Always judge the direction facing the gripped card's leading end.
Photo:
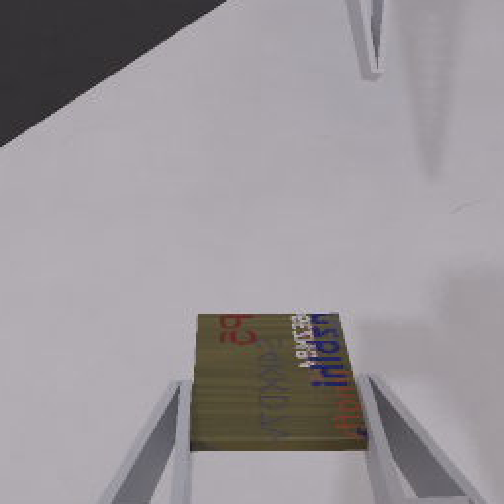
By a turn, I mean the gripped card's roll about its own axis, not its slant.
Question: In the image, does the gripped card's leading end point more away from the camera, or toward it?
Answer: Away
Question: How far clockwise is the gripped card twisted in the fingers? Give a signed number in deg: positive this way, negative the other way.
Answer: -2
